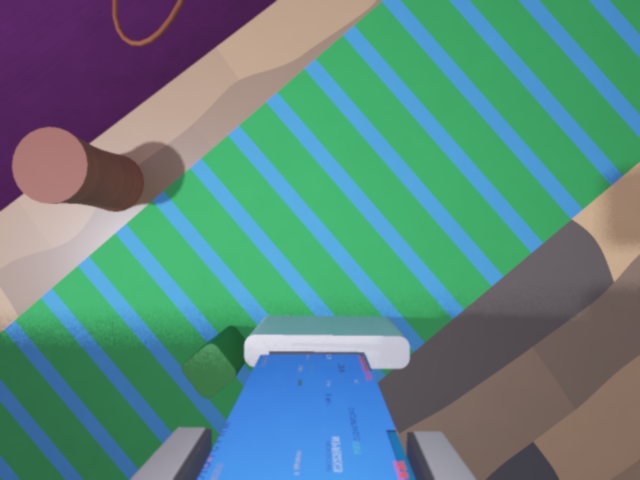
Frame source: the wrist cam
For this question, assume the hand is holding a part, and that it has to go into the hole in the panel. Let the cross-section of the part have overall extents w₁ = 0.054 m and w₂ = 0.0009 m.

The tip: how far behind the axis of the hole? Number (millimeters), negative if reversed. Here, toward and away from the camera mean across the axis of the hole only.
-5.6

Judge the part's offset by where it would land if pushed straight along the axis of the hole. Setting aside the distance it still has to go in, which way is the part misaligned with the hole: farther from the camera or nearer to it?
Nearer

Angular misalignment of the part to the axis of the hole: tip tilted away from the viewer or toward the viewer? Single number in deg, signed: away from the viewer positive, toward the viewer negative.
-0.3
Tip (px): [313, 355]
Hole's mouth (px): [316, 353]
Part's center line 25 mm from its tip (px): [311, 377]
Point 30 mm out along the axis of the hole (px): [314, 376]
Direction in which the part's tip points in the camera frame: [0.00, -0.01, 1.00]
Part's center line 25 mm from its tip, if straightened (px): [310, 377]
